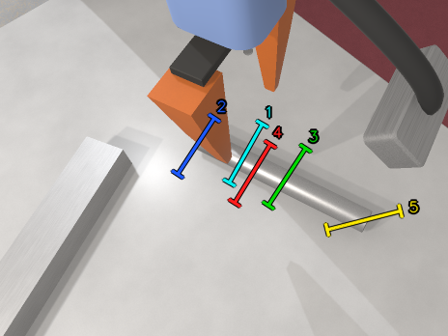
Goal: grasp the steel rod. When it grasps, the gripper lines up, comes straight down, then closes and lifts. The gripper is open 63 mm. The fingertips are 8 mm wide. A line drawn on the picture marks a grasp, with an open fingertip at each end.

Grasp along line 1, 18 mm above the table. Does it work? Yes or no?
No
